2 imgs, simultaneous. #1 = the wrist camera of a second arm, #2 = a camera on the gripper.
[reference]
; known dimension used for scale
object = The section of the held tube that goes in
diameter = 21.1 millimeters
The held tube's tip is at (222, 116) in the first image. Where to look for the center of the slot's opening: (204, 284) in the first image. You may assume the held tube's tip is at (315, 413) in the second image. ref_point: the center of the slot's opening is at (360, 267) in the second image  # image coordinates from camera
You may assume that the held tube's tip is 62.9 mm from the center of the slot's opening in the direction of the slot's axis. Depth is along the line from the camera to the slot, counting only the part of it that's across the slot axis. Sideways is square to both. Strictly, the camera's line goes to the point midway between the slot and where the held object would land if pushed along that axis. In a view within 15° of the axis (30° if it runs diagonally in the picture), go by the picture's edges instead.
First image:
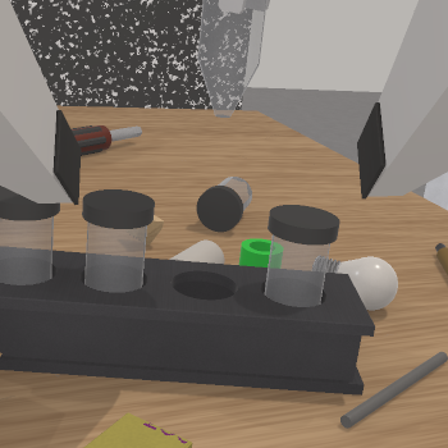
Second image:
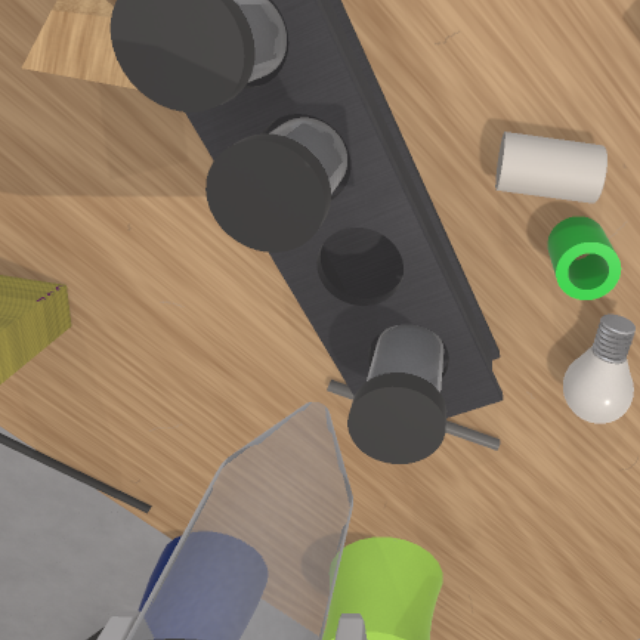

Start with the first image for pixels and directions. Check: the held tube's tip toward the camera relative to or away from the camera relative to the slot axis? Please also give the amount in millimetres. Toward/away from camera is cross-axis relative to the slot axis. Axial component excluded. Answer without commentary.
3.5 mm away
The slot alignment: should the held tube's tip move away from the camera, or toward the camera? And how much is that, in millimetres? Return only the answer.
3.5 mm toward
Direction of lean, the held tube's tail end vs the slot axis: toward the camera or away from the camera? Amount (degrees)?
0°
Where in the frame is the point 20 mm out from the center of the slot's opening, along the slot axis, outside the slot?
(209, 234)
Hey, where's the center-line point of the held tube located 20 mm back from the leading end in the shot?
(228, 58)
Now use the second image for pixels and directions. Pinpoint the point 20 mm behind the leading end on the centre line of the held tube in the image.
(281, 502)
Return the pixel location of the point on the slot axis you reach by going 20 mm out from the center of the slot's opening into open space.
(345, 302)
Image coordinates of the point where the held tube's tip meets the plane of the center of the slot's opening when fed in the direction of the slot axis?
(371, 264)
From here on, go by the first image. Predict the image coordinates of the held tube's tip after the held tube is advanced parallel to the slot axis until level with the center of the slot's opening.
(204, 280)
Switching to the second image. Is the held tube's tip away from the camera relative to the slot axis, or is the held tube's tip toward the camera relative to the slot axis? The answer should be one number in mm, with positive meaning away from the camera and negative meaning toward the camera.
-2.3
